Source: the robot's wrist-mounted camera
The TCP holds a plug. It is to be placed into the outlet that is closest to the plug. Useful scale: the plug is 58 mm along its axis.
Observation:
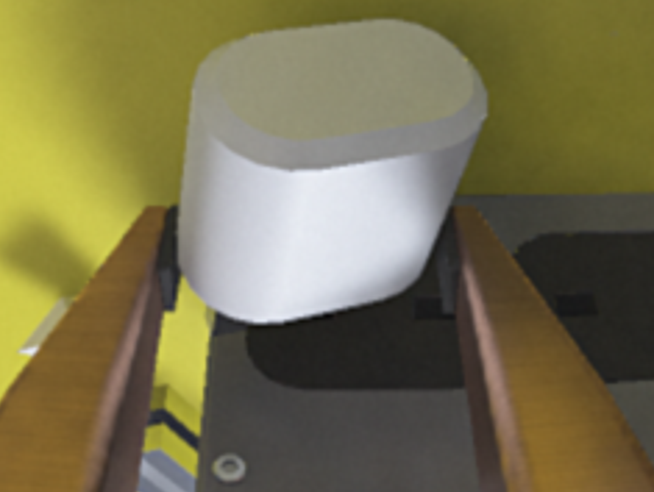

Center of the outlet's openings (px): (374, 307)
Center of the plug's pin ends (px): (286, 313)
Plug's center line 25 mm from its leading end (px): (309, 226)
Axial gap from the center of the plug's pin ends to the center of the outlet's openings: 4.6 mm
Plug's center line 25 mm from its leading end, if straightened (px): (287, 216)
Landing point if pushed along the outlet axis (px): (286, 328)

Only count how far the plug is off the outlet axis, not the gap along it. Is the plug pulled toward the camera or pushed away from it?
pulled

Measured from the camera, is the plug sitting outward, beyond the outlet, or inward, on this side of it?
Inward

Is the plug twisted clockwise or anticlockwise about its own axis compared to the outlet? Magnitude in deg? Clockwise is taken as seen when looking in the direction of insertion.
21 degrees anticlockwise

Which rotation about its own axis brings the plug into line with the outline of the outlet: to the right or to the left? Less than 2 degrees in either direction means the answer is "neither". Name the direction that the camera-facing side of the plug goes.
Left

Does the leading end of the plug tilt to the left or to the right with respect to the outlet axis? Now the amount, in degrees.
8 degrees left

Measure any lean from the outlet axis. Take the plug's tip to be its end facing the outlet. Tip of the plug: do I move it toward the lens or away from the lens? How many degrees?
Toward the lens, 4°

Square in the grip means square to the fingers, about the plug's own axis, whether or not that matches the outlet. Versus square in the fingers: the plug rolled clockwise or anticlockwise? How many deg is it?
20 degrees anticlockwise

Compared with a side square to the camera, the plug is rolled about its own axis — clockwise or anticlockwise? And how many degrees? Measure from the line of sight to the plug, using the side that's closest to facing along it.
31 degrees anticlockwise
